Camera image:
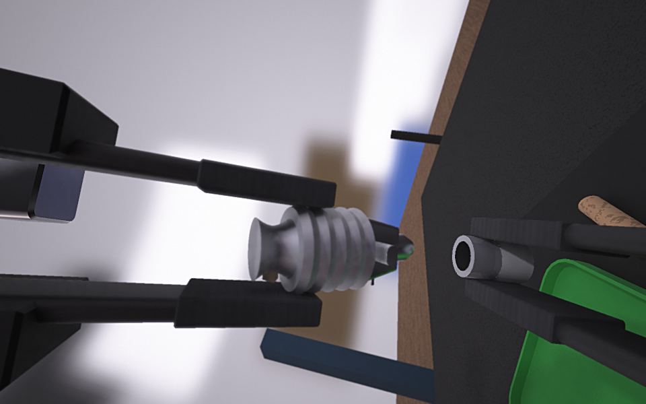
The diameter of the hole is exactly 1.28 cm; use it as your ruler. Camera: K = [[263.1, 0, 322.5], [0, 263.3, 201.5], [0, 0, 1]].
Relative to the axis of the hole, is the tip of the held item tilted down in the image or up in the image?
up
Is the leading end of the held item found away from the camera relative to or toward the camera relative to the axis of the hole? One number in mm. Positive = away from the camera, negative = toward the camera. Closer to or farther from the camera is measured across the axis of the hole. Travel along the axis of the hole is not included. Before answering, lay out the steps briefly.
Tip at [408, 247], hole at [462, 255]
Gap along the axis ≈ 23.9 mm
Pushed straight in, it lands at [463, 253]
Its miss has a component of 1.3 px toward the camera
Scale that way ≈ 1.25 px/mm
Offset = 1.3 / 1.25 = 1.0 mm
Answer: -1.0
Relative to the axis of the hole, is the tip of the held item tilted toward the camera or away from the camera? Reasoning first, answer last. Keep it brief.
If it were straight, the held item would be seen about 72° from end-on
It's seen about 46° from end-on
Its back end leans 72 - 46 = 26° toward the camera, so its tip points away from the camera
Answer: away
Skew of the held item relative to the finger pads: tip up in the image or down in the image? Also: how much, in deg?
up, 4°
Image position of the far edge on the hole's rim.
[455, 255]
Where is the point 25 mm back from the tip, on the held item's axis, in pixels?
[359, 247]
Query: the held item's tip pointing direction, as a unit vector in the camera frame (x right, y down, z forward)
[0.90, 0.07, 0.43]
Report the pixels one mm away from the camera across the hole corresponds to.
1.2
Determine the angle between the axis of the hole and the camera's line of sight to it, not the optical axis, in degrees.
62°
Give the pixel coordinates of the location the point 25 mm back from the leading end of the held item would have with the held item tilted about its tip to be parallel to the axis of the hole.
[350, 240]
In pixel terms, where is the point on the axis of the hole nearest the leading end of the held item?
[407, 249]
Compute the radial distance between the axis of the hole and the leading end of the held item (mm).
1.5 mm
